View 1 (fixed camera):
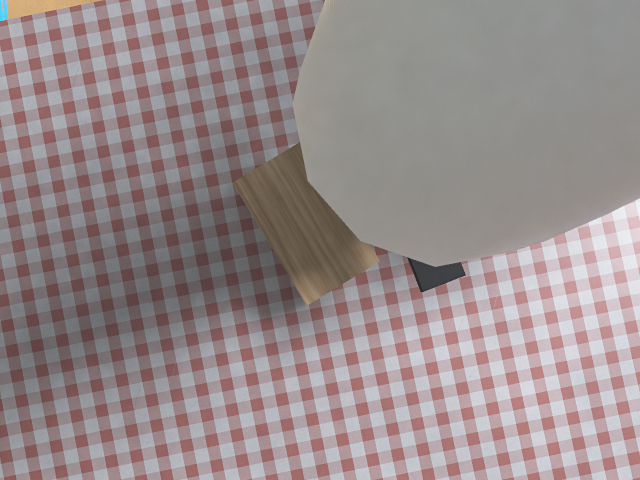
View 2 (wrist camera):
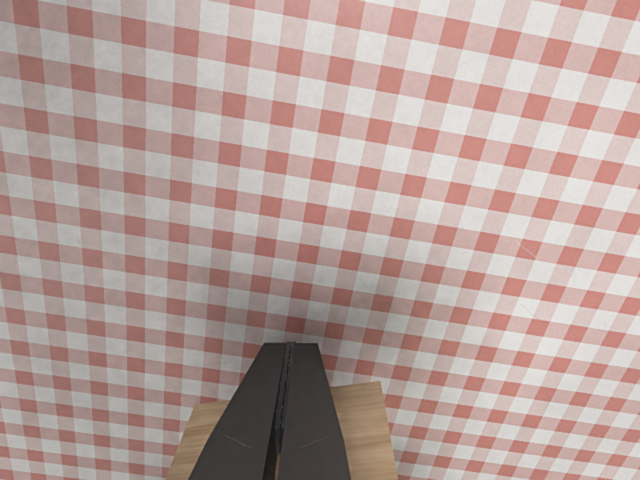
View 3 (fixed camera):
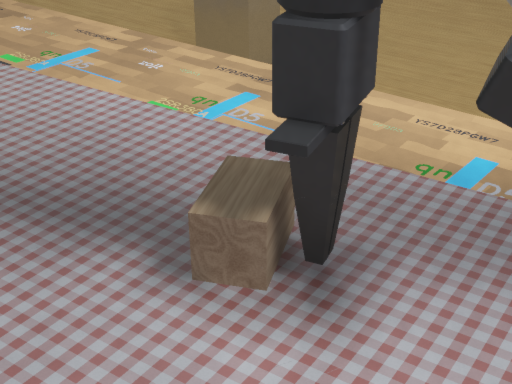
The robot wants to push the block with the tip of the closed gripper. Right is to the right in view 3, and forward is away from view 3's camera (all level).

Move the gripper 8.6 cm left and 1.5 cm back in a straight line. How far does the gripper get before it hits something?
About 1.3 cm
